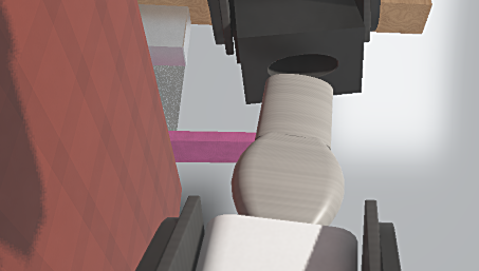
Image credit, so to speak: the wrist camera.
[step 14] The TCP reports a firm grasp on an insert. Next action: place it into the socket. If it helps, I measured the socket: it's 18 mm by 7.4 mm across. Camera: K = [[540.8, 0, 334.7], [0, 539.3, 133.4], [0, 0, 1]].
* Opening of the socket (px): (303, 67)
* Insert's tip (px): (299, 83)
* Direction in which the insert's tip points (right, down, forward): [0.02, -0.68, 0.74]
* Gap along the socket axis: 8.2 mm
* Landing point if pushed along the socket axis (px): (295, 64)
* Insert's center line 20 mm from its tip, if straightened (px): (312, 139)

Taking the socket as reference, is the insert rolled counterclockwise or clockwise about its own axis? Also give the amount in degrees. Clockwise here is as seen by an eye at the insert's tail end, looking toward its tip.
9 deg clockwise

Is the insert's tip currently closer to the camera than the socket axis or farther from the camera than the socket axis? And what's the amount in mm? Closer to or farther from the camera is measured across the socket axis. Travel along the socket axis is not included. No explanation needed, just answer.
1.4 mm closer

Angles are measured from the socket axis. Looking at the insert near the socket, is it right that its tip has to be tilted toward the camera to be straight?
Yes

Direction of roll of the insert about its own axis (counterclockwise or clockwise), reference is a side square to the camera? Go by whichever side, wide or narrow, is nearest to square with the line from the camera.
Clockwise

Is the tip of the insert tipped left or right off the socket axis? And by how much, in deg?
11 deg right

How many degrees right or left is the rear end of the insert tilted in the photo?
11° left.
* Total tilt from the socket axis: 11 deg
